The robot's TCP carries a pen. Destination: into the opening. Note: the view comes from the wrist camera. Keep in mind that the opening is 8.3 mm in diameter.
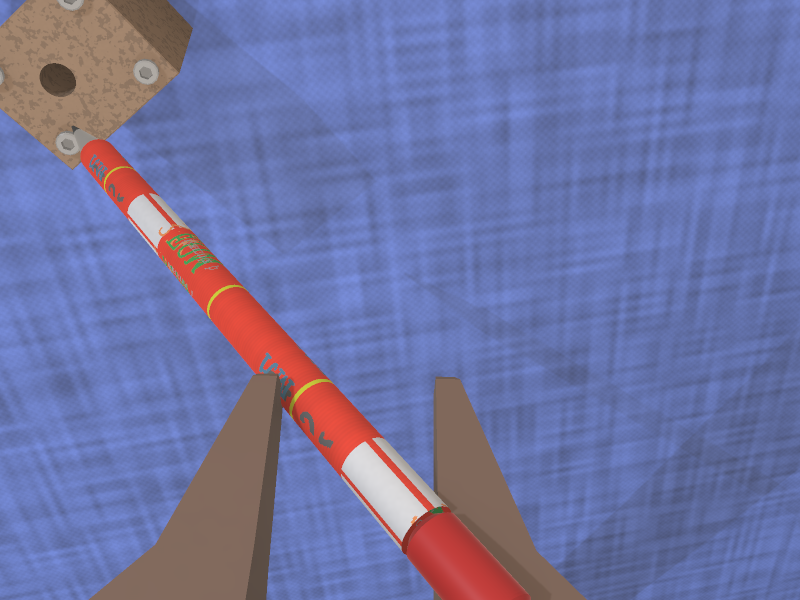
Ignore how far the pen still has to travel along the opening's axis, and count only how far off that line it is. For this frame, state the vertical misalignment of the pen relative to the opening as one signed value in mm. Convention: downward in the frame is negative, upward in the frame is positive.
-3.2 mm

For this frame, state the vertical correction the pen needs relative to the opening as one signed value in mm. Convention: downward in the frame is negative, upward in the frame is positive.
+3.2 mm

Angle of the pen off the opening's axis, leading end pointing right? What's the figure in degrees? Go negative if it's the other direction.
-26.7

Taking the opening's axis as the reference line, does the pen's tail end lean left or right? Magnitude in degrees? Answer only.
right, 26.7 degrees

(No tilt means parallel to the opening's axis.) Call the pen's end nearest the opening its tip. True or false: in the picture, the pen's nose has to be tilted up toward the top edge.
False

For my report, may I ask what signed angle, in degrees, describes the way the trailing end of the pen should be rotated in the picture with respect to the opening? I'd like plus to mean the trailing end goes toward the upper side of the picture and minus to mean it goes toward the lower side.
+4.7°

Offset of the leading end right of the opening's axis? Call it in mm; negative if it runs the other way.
+7.8
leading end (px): (73, 127)
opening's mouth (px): (57, 80)
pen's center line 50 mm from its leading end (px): (160, 227)
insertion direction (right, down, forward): [-0.16, -0.53, 0.83]
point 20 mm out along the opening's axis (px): (38, 106)
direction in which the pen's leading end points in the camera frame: [-0.59, -0.50, 0.63]
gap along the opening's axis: 25.8 mm
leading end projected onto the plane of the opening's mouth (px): (94, 91)
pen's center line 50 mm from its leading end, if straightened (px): (12, 230)
